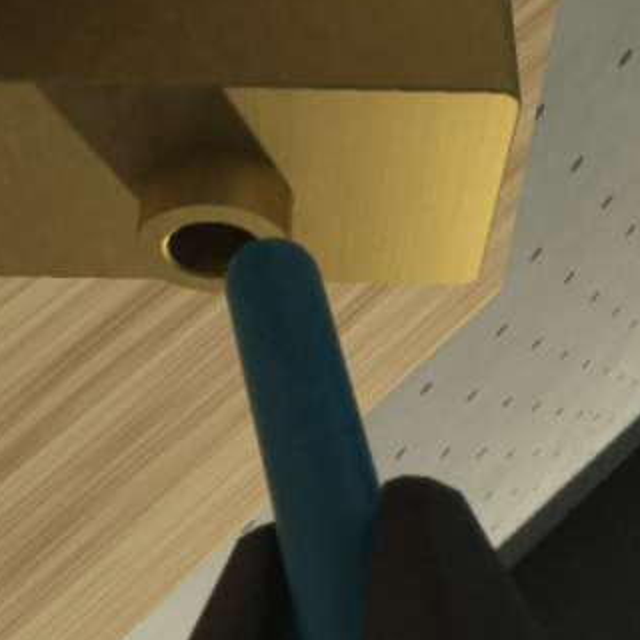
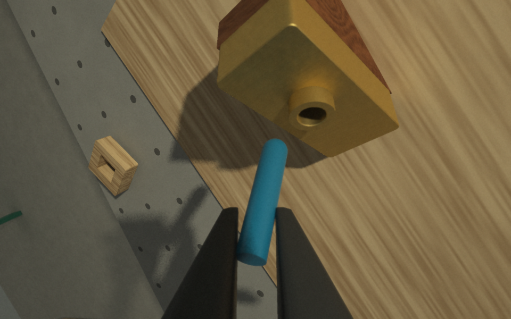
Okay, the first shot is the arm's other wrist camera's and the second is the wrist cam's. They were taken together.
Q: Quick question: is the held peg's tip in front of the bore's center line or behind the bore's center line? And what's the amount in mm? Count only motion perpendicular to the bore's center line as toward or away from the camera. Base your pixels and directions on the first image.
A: 12 mm in front
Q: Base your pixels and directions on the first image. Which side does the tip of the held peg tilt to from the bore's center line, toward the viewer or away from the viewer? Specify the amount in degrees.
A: 5° away
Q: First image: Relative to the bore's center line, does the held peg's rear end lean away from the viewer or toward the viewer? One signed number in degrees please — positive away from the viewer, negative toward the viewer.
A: -5
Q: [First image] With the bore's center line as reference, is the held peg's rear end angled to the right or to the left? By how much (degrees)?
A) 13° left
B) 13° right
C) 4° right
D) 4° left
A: B
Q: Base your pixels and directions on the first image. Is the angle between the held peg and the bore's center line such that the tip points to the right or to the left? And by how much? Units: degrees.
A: 13° left
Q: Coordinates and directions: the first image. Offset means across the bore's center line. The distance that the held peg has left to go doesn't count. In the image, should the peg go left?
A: Yes
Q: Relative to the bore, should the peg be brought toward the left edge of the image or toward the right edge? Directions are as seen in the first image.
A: It should be brought toward the left edge.
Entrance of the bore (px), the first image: (214, 251)
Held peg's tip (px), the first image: (264, 248)
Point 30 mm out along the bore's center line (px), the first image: (196, 526)
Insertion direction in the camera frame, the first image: [0.00, -0.86, 0.51]
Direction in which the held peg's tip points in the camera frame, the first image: [-0.23, -0.80, 0.55]
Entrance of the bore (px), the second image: (312, 117)
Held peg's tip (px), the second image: (276, 142)
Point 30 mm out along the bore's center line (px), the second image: (321, 196)
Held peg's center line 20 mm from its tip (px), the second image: (266, 190)
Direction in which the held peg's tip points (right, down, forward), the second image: [0.21, -0.78, 0.59]
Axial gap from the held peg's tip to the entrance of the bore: 8 mm
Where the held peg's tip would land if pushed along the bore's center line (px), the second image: (276, 124)
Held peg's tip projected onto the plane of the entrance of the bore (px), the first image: (267, 183)
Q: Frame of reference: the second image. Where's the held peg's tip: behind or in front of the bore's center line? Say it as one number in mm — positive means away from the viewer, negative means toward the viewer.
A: +2
